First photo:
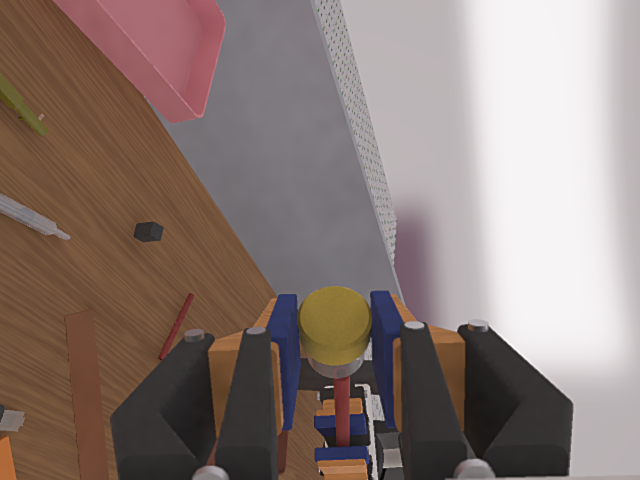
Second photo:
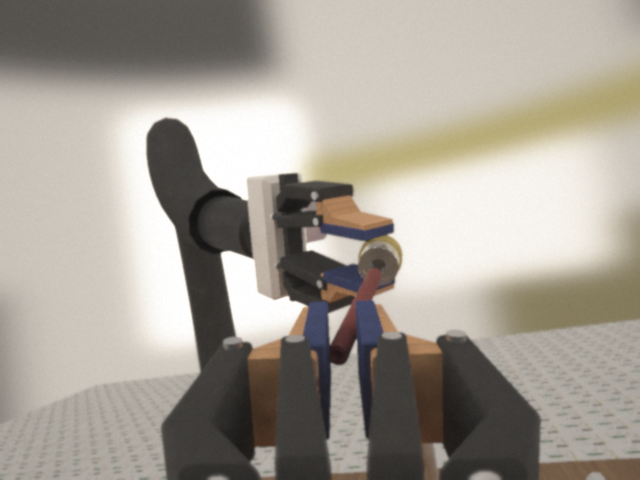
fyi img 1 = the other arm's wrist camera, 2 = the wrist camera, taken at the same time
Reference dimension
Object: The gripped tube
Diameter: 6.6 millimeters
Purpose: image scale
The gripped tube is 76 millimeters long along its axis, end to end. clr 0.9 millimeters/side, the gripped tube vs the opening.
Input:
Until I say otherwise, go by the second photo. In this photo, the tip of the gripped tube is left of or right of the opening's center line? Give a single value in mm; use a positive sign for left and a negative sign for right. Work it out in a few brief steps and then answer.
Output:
Tip at (374,275), opening at (378,266)
Gap along the axis ≈ 19.0 mm
Pushed straight in, it lands at (377,263)
Its miss has a component of 1.1 px left
Scale that way ≈ 2.0 px/mm
Offset = 1.1 / 2.0 = 0.6 mm
So: 0.6
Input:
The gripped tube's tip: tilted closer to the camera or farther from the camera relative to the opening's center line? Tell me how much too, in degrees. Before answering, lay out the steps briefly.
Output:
If it were straight, the gripped tube would be seen about 19° from end-on
It's seen about 20° from end-on
Its rear end leans 20 - 19 = 1° farther from the camera, so its tip points closer to the camera
So: closer, 1°
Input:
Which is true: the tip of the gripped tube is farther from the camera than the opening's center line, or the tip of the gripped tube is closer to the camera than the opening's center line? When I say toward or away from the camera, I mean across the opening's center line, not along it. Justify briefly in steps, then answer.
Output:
The second photo: tip at (374,275), opening at (378,266)
The first photo: tip at (341,373), opening at (335,350)
Let g be the gap along the axis, d the offset away from the second photo's camera, and s the offset to the right in the second photo
s ≈ -0.5 mm
In the second photo it looks 4.1 mm out along the axis: 0.3 g + 0.95 d = 4.1
In the first photo it looks 8.6 mm out along the axis: 0.45 g + 0.24 d - 0.86 s = 8.6
Solving: g = 19.1 mm, d = -1.7 mm
So: closer
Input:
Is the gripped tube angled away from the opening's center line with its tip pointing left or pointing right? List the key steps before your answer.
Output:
Tip at (374,275)
50 mm back along its center line: (354,319)
If it were straight, that would be at (362,319)
The difference has a component of 8.2 px left
At about 2.88 px/mm, that's 8.2 / 2.88 = 2.8 mm
Its rear end leans asin(2.8 / 50) = 3° that way, so its tip points right
So: right
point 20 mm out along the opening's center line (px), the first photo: (336,374)
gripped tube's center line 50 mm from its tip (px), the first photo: (342,424)
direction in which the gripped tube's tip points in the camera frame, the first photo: [-0.05, -0.71, -0.71]
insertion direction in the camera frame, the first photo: [-0.05, -0.66, -0.75]
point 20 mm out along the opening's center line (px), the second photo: (374,279)
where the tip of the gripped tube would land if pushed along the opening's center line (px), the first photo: (340,350)
